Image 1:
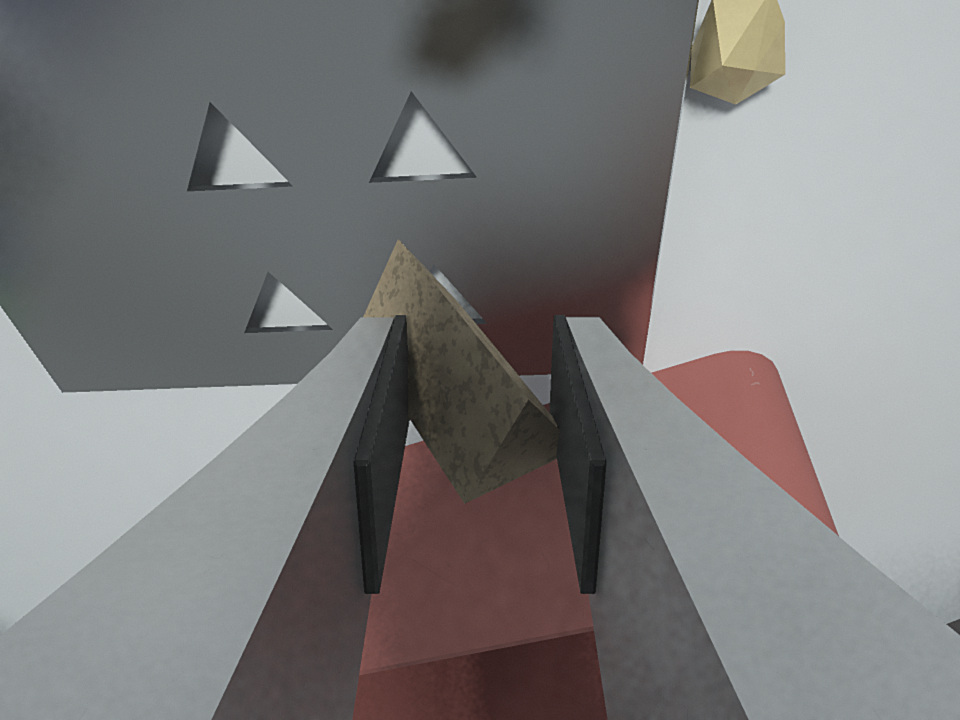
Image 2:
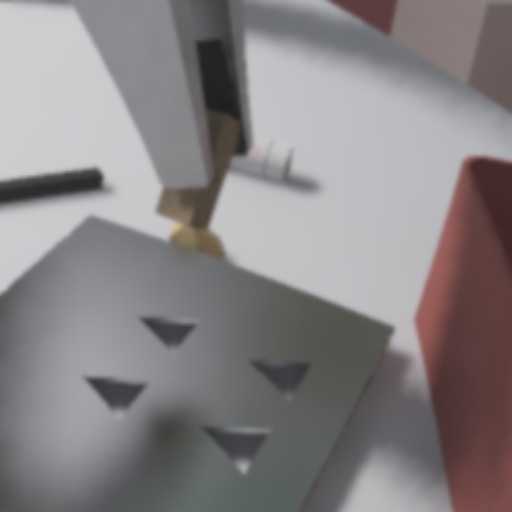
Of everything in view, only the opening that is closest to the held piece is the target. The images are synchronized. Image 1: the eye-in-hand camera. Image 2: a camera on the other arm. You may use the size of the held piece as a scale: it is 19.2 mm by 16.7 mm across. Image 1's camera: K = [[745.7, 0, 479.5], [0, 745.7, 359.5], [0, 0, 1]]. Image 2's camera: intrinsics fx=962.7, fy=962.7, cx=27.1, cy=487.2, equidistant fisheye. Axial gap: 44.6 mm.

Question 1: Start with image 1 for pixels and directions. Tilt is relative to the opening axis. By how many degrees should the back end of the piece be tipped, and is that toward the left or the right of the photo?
29°, toward the left.
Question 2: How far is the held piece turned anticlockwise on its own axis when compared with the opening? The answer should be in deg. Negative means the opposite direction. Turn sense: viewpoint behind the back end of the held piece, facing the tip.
-3
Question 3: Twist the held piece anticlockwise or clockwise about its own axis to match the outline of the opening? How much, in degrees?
3° anticlockwise
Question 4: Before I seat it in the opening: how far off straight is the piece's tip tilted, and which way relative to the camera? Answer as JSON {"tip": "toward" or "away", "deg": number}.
{"tip": "away", "deg": 6}
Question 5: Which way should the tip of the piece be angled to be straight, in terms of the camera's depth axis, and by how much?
Toward the camera, 6°
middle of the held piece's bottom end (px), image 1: (403, 292)
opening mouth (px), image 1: (419, 152)
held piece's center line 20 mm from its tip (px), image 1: (460, 366)
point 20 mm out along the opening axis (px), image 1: (413, 208)
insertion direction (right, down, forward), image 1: [0.00, -0.73, 0.68]
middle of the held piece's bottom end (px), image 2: (183, 223)
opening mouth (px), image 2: (170, 329)
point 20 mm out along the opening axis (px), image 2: (176, 284)
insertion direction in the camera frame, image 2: [-0.02, 0.68, 0.73]
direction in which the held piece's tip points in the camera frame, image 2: [-0.29, 0.89, 0.35]
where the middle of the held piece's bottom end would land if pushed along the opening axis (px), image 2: (169, 329)
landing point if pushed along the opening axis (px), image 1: (418, 150)
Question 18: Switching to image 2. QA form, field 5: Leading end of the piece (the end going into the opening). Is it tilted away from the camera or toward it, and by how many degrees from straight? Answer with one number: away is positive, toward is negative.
-28°
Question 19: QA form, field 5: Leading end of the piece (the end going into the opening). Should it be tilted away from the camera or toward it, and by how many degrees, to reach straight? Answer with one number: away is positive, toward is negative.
28°
